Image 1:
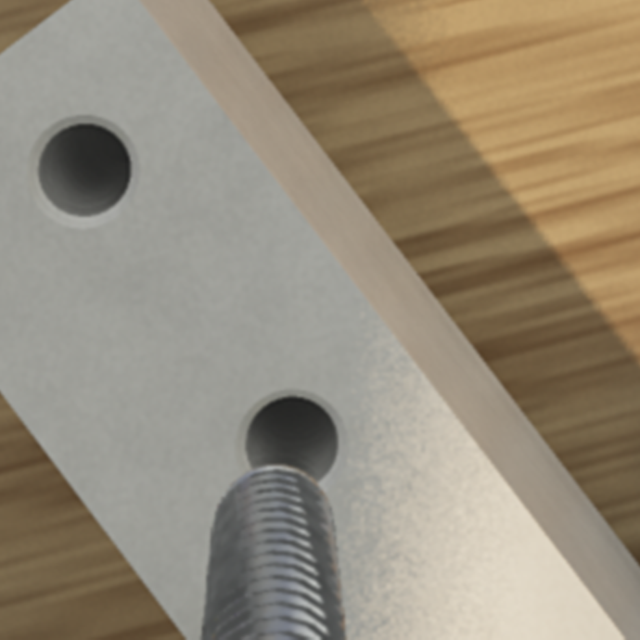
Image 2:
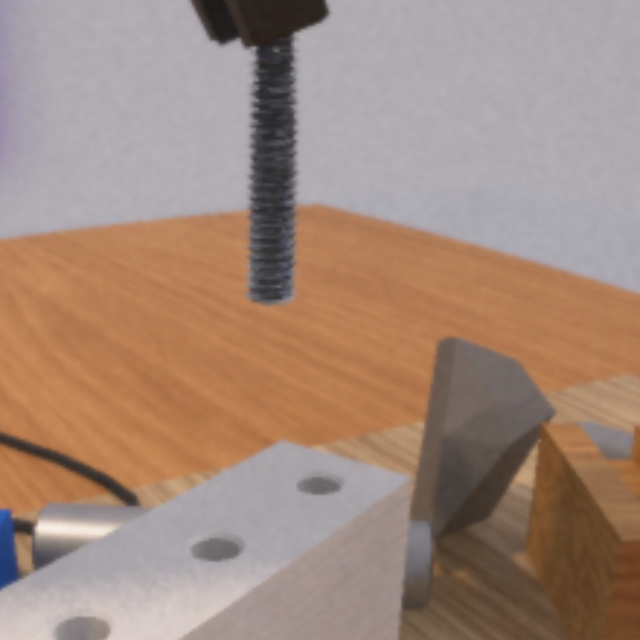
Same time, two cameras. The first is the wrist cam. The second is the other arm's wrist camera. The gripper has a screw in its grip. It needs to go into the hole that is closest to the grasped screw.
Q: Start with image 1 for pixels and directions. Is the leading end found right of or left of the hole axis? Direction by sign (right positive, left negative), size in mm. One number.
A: -1.0
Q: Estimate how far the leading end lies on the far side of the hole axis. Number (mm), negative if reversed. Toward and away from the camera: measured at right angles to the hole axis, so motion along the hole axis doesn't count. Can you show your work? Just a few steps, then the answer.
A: Image 1: leading end at x=273, y=524, hole at x=291, y=446
Image 2: leading end at x=270, y=298, hole at x=215, y=545
Let g be the gap along the axis, d the offset away from image 1's camera, and s the offset to the right in image 1
s ≈ -1.0 mm
In image 1 it looks 4.7 mm out along the axis: 0.33 g + 0.95 d + 0.01 s = 4.7
In image 2 it looks 39.1 mm out along the axis: 0.88 g - 0.08 d - 0.48 s = 39.1
Solving: g = 43.0 mm, d = -10.0 mm
=> -10.0
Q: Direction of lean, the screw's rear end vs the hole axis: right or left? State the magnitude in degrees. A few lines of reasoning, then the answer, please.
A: Leading end at x=273, y=524
10 mm back along its center line: x=273, y=591
If it were straight, that would be at x=267, y=595
The difference has a component of 5.5 px right
At about 17.36 px/mm, that's 5.5 / 17.36 = 0.3 mm
Its rear end leans asin(0.3 / 10) = 2° that way, so its leading end points left
=> Right, 2°
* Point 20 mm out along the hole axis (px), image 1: x=286, y=534
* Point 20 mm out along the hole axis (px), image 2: x=213, y=439
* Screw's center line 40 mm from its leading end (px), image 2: x=274, y=46
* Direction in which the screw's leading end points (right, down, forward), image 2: [0.01, 0.90, 0.43]
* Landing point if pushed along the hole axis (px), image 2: x=269, y=537
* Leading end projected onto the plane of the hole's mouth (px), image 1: x=288, y=339
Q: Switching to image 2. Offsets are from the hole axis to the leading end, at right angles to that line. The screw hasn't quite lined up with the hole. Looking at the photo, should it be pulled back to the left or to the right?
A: It should be pulled back to the left.
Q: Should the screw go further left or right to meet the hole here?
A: left
